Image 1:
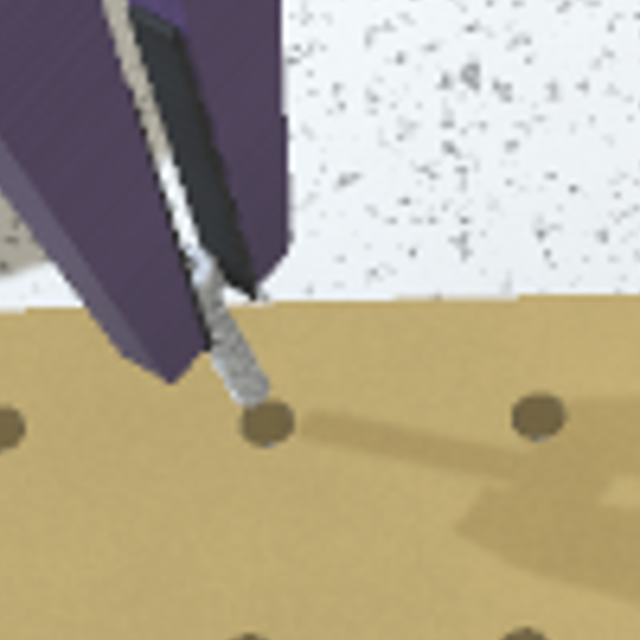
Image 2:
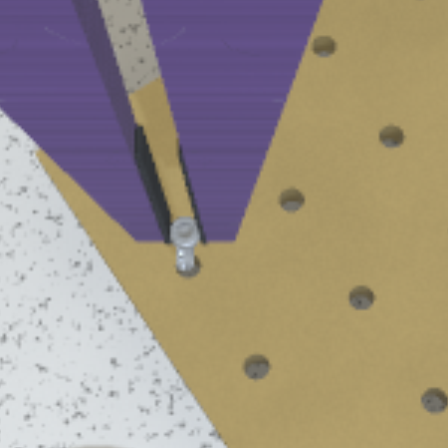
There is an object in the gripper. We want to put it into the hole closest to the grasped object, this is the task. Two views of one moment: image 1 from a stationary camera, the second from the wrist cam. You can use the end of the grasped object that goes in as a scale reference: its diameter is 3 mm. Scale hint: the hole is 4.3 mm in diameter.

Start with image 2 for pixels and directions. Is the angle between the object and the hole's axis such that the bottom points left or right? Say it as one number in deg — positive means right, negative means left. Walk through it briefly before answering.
Bottom at (185, 263)
10 mm back along its center line: (185, 246)
If it were straight, that would be at (178, 242)
The difference has a component of 5.3 px right
At about 6.4 px/mm, that's 5.3 / 6.4 = 0.8 mm
Its top leans asin(0.8 / 10) = 5° that way, so its bottom points left
Answer: -5
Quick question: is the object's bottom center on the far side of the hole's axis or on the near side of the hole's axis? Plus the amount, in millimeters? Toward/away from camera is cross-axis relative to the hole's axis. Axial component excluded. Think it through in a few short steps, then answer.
Image 2: bottom at (185, 263), hole at (188, 265)
Image 1: bottom at (252, 391), hole at (267, 422)
Let g be the gap along the axis, d the offset away from image 2's camera, and s the offset to the right in image 2
s ≈ -0.4 mm
In image 2 it looks 0.6 mm out along the axis: 0.33 g + 0.94 d = 0.6
In image 1 it looks 2.7 mm out along the axis: 0.56 g - 0.47 d - 0.69 s = 2.7
Solving: g = 3.8 mm, d = -0.7 mm
Answer: 0.7 mm to the near side
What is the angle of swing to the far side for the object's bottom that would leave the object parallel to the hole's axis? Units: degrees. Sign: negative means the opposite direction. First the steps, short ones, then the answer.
Bottom at (185, 263)
10 mm back along its center line: (185, 246)
If it were straight, that would be at (178, 242)
The difference has a component of 5.1 px to the near side
At about 6.04 px/mm, that's 5.1 / 6.04 = 0.8 mm
Its top leans asin(0.8 / 10) = 5° that way, so its bottom points to the far side
Answer: -5
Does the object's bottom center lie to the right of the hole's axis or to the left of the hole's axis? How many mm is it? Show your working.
Bottom at (185, 263), hole at (188, 265)
Gap along the axis ≈ 3.7 mm
Pushed straight in, it lands at (187, 270)
Its miss has a component of 2.1 px left
Scale that way ≈ 5.97 px/mm
Offset = 2.1 / 5.97 = 0.4 mm
Answer: 0.4 mm left
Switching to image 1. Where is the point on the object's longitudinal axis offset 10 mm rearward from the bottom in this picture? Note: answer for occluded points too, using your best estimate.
(215, 326)
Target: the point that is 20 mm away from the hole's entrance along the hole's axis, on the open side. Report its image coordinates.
(222, 278)
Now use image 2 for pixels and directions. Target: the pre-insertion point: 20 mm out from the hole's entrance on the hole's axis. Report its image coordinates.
(174, 224)
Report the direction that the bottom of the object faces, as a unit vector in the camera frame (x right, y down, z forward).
[-0.11, 0.23, 0.97]
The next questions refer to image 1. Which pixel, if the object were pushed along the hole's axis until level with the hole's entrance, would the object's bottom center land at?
(260, 417)
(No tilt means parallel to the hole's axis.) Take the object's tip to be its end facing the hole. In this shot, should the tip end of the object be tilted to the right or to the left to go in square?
It should be tilted to the left.
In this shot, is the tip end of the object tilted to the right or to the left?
It's tilted to the right.
